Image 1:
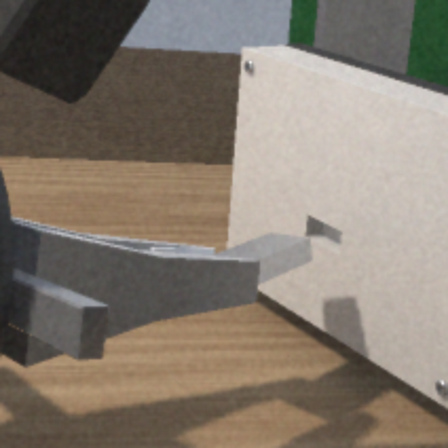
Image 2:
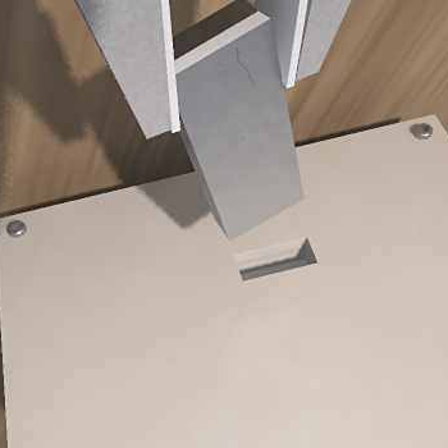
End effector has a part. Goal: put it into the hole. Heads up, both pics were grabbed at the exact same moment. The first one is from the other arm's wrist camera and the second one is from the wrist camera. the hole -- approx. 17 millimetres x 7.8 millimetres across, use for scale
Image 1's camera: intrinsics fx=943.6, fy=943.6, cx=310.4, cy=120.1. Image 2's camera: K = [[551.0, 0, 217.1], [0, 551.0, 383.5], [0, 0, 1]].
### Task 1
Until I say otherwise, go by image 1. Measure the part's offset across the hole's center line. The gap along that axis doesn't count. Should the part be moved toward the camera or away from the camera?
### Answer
away from the camera
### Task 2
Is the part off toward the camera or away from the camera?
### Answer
toward the camera
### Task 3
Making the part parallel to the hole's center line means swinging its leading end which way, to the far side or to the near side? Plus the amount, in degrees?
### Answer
9° to the near side
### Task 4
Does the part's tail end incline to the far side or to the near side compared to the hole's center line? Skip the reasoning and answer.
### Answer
near side
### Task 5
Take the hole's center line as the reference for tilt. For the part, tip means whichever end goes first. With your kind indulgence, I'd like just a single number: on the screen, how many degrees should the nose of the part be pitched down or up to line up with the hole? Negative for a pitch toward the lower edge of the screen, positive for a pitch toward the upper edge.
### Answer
-6°
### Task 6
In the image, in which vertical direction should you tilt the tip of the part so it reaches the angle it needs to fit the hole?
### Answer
Down
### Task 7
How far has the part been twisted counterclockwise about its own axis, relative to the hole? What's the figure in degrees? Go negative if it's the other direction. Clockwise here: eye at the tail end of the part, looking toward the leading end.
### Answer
12
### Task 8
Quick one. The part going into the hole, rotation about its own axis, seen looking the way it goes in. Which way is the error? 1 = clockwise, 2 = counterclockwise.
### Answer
2
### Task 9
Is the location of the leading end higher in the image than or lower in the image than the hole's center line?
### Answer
lower
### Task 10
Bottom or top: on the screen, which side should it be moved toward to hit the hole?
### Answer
top
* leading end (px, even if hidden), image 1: (293, 245)
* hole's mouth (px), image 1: (323, 234)
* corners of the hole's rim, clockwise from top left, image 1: (307, 214), (342, 232), (339, 254), (305, 236)
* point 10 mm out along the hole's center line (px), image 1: (299, 239)
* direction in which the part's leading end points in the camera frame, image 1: [0.63, -0.17, 0.76]
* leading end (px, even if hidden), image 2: (259, 212)
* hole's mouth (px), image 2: (275, 258)
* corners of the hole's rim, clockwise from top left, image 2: (234, 254), (307, 236), (317, 262), (242, 281)
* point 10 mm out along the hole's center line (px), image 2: (275, 226)
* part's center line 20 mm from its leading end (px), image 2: (234, 128)
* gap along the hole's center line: 15.5 mm
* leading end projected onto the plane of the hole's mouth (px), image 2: (261, 263)
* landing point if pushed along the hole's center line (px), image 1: (330, 236)
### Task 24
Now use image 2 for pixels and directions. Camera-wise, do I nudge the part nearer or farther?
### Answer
farther
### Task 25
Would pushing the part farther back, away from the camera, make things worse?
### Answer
No
